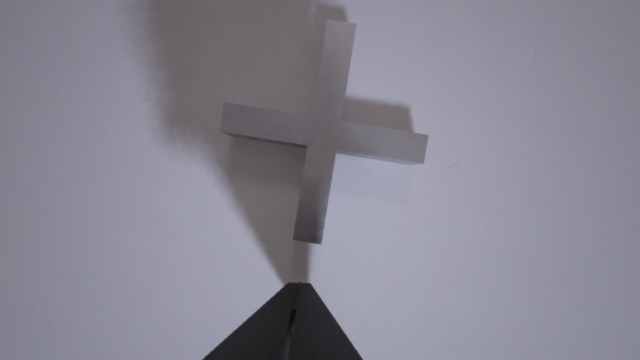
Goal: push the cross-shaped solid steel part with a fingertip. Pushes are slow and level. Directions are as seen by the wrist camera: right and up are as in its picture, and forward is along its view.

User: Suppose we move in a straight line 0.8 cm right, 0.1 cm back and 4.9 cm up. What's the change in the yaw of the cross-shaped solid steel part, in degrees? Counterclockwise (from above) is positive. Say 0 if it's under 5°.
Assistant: 0
